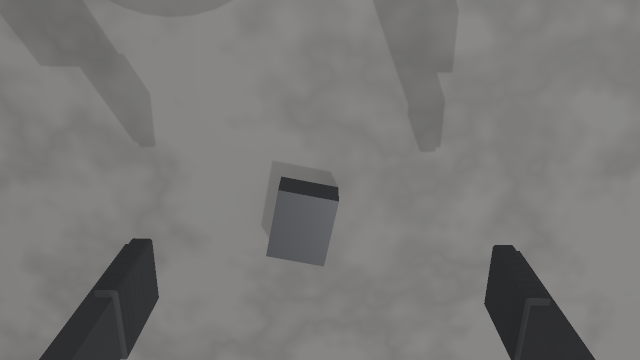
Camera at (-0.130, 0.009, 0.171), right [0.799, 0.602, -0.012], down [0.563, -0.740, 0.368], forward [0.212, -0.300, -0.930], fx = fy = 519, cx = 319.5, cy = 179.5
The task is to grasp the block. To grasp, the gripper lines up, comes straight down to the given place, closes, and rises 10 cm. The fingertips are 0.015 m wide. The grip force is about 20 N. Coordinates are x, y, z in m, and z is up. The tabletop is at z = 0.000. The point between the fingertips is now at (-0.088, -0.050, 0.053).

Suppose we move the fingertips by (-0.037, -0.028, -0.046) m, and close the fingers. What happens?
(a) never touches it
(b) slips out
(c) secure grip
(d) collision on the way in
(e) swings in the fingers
d

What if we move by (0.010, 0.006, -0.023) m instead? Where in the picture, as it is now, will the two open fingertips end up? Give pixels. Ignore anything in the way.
(216, 232) and (502, 237)

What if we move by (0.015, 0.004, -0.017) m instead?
(225, 256) and (518, 261)

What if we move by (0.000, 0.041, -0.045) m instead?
(264, 105) and (538, 110)

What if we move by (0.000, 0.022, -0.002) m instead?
(202, 205) and (545, 211)

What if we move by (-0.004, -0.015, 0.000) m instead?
(116, 299) and (439, 305)
